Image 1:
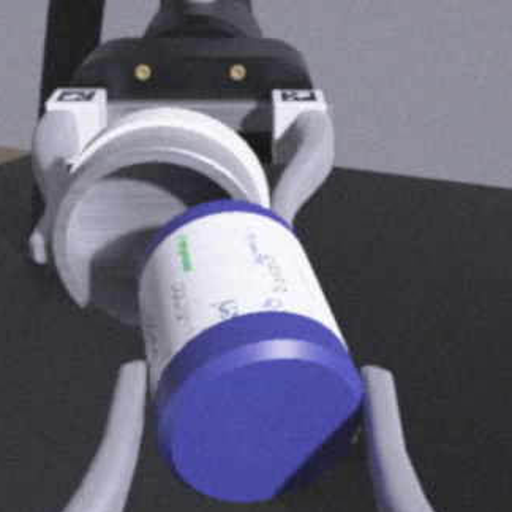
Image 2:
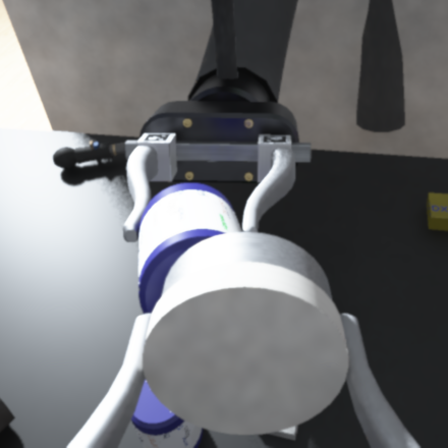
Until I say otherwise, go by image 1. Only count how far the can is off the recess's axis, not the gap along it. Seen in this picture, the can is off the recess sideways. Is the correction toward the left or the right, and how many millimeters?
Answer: Toward the left, 14.3 mm
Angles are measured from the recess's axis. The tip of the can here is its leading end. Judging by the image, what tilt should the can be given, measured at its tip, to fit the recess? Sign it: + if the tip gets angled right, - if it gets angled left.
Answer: 13°
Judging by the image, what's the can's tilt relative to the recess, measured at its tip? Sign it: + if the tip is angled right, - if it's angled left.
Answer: -13°
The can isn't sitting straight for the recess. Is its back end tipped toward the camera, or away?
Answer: Away
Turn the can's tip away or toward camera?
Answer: away
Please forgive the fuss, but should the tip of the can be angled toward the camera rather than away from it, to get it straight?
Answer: No
